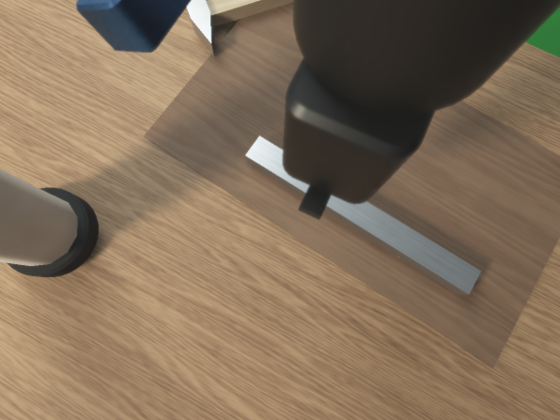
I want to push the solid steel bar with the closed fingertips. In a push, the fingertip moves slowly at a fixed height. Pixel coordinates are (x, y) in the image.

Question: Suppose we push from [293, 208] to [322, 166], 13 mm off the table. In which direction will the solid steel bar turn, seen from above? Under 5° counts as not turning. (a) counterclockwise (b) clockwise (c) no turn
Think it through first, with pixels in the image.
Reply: In the image, it goes mostly up.
The center of mass is at [356, 213].
The push's line passes left of the center of mass.
Pushing up, left of the center of mass, turns it clockwise.
Answer: b
